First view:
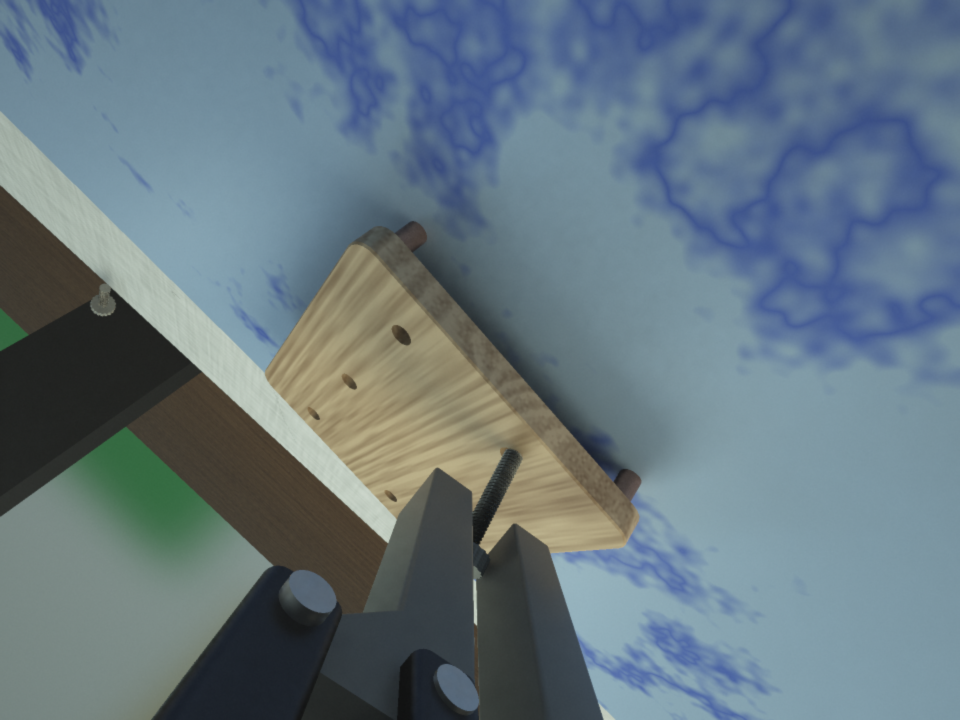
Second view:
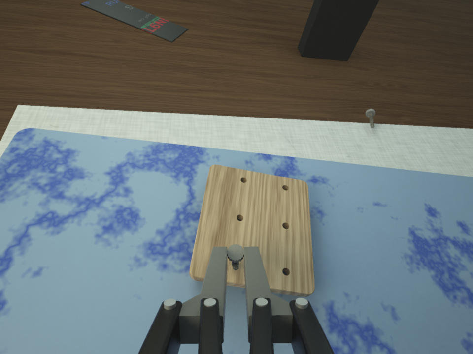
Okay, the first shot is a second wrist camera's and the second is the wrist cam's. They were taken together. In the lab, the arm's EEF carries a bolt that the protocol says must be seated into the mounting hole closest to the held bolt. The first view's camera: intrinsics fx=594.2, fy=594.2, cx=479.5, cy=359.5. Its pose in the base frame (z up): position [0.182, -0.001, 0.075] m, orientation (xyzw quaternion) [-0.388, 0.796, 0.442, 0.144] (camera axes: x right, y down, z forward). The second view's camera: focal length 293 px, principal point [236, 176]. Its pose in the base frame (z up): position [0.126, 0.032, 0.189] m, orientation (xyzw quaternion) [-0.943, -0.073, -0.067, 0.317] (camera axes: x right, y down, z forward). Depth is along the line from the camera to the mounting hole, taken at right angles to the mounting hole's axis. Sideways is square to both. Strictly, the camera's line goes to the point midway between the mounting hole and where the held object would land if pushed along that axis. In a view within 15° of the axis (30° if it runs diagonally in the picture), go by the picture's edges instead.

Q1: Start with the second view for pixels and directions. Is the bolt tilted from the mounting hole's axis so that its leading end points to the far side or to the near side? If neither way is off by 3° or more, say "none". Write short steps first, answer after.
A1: Leading end at [235, 267]
20 mm back along its center line: [235, 255]
If it were straight, that would be at [241, 255]
The difference has a component of 2.6 px to the near side
At about 1.68 px/mm, that's 2.6 / 1.68 = 1.5 mm
Its back end leans asin(1.5 / 20) = 4° that way, so its leading end points to the far side
Final answer: Far side
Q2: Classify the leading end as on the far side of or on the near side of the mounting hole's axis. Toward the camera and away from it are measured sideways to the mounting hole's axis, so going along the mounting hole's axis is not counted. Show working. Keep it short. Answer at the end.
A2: The second view: leading end at [235, 267], mounting hole at [235, 263]
The first view: leading end at [514, 454], mounting hole at [509, 456]
Let g be the gap along the axis, d the offset away from the second view's camera, and s the offset to the right in the second view
s ≈ 1.2 mm
In the second view it looks -1.9 mm out along the axis: 0.38 g + 0.93 d - 0.01 s = -1.9
In the first view it looks -0.8 mm out along the axis: 0.87 g + 0.39 d - 0.3 s = -0.8
Solving: g = 0.5 mm, d = -2.2 mm
Final answer: Near side
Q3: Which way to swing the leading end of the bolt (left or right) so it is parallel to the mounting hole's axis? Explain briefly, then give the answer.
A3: Leading end at [235, 267]
20 mm back along its center line: [235, 255]
If it were straight, that would be at [241, 255]
The difference has a component of 5.5 px left
At about 1.81 px/mm, that's 5.5 / 1.81 = 3.0 mm
Its back end leans asin(3.0 / 20) = 9° that way, so its leading end points right
Final answer: Left
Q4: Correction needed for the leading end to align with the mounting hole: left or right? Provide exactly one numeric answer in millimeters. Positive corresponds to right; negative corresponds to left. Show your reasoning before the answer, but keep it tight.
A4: Leading end at [235, 267], mounting hole at [235, 263]
Gap along the axis ≈ 0.5 mm
Pushed straight in, it lands at [235, 267]
Its miss has a component of 1.9 px right
Scale that way ≈ 1.64 px/mm
Offset = 1.9 / 1.64 = 1.2 mm
Final answer: -1.2
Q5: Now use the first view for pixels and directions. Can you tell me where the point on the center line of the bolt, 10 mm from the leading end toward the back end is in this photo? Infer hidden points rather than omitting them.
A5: [492, 496]
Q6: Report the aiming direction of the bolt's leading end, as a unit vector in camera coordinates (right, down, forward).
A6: [0.44, -0.70, 0.56]
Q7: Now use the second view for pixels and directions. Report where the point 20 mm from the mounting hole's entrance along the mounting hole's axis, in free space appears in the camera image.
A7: [241, 251]
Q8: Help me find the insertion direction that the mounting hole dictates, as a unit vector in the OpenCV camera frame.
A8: [-0.17, 0.59, 0.79]
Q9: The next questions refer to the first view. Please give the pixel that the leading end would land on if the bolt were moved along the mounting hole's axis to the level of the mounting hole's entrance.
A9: [515, 452]
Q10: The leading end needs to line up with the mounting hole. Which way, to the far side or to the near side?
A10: Far side
